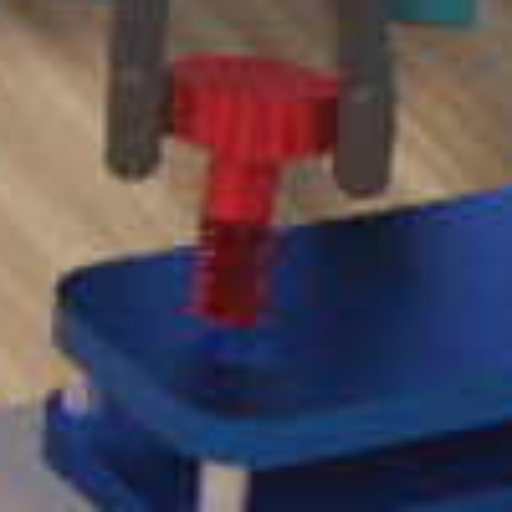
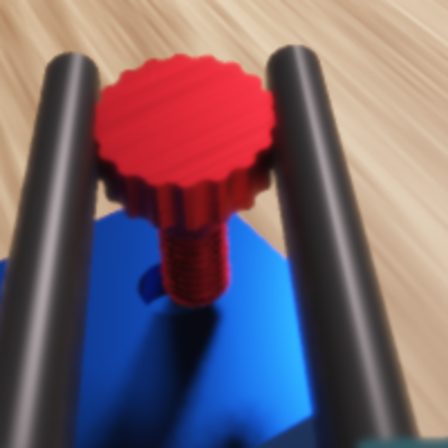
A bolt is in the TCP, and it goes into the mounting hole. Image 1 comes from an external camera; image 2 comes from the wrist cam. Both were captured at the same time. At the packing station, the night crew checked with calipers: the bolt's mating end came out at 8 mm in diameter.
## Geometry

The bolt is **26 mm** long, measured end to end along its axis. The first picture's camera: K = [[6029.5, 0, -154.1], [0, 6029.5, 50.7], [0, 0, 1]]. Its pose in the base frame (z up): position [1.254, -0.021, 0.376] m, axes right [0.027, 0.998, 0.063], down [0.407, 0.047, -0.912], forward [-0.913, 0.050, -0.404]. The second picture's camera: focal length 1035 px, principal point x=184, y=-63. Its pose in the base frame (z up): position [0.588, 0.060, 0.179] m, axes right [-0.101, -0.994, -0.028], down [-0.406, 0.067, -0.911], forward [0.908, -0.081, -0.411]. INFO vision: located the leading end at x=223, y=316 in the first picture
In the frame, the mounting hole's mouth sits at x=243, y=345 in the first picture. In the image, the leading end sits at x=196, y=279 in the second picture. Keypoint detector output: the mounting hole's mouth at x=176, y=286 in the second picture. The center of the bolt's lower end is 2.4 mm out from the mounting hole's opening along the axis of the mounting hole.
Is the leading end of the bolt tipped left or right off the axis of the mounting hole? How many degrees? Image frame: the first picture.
1.4° left
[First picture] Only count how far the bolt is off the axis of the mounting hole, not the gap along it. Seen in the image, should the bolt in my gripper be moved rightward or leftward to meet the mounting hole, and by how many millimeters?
Rightward, 2.4 mm
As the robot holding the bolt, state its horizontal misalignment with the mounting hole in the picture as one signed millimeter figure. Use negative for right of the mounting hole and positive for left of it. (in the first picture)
+2.4 mm
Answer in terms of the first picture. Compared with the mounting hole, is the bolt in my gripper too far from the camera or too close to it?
It's too far from the camera.
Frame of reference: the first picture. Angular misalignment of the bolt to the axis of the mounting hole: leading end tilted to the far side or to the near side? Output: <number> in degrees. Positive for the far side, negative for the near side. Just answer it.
-10.0
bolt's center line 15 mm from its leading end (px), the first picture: x=240, y=180
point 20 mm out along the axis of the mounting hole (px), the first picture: x=260, y=175
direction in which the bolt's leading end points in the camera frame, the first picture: [-0.10, 0.96, 0.24]
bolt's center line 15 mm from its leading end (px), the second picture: x=189, y=191
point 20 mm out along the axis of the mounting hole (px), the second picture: x=170, y=146
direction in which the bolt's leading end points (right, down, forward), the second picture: [0.06, 0.82, 0.56]
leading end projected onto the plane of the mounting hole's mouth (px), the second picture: x=196, y=295
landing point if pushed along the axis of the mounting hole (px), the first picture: x=221, y=336
